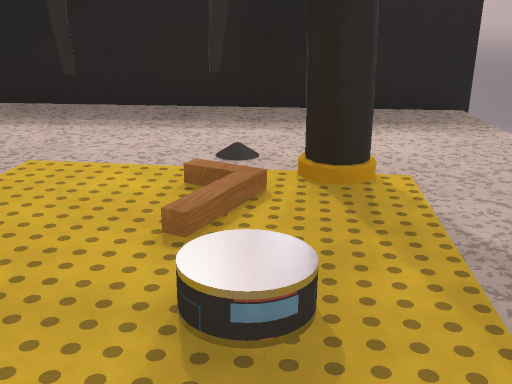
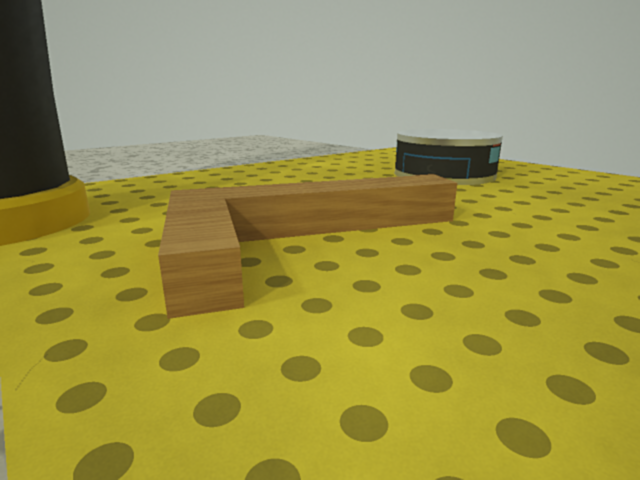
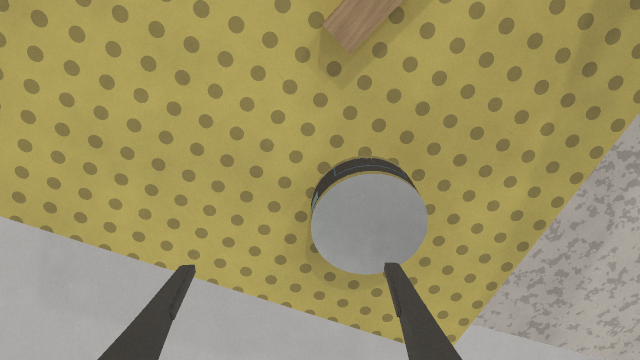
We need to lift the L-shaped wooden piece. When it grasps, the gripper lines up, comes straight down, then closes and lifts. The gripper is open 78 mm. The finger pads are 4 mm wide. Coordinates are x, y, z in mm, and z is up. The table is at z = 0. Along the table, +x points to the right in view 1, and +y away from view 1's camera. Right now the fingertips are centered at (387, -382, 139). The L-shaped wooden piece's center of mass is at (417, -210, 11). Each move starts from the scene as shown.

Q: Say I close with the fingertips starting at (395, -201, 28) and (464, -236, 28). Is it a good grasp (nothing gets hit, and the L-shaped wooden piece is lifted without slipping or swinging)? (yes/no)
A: no

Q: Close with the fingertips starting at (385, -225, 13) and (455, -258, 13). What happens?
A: It's held firmly, and lifts cleanly.

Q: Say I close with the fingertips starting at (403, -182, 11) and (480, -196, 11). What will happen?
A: It's held firmly, and lifts cleanly.

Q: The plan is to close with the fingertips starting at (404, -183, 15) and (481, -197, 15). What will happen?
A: It's held firmly, and lifts cleanly.

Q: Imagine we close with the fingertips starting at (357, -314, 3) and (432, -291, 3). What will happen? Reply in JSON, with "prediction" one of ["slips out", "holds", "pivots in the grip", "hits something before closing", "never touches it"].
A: {"prediction": "slips out"}

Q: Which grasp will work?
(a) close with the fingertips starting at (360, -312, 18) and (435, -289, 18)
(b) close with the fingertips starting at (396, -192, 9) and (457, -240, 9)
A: (b)

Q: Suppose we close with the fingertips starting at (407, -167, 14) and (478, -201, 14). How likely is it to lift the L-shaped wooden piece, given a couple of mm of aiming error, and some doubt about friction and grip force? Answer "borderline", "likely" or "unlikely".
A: unlikely

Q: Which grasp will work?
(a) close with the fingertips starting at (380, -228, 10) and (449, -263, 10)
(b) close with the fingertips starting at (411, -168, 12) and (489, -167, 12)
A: (a)
